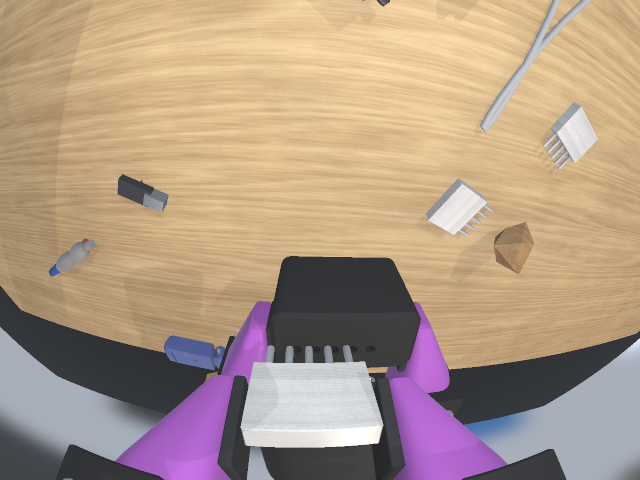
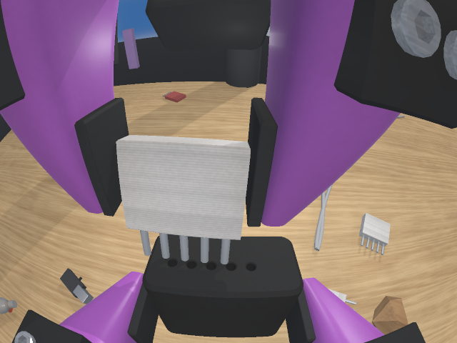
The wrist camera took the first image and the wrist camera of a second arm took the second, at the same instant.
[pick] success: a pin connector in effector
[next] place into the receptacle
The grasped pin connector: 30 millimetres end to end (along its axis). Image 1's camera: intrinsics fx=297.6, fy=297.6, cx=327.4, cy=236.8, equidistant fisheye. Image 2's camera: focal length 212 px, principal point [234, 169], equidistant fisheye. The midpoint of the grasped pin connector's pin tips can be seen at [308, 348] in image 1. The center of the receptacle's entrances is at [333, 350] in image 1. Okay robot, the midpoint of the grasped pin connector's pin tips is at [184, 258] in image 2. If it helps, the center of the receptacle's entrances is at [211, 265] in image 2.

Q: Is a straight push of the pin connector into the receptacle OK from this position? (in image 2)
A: Not yet. Swing the pin connector's tail end 3° left and 8° toward the camera, pivoting on its leading end. Shift the pin connector 0.6 cm right and 0.2 cm toward the camera. Then guide it straight in.
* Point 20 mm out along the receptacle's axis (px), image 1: [338, 410]
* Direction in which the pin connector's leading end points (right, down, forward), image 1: [-0.07, -0.26, 0.96]
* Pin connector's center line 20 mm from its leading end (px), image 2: [182, 188]
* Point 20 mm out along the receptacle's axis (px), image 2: [209, 202]
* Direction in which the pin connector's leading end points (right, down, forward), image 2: [-0.08, 0.94, 0.32]
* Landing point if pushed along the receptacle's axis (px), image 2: [185, 259]
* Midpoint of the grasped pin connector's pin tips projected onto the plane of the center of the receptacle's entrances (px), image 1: [308, 347]

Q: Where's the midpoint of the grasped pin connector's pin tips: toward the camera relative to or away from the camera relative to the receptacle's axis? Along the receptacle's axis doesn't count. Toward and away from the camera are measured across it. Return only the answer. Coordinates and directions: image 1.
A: Toward
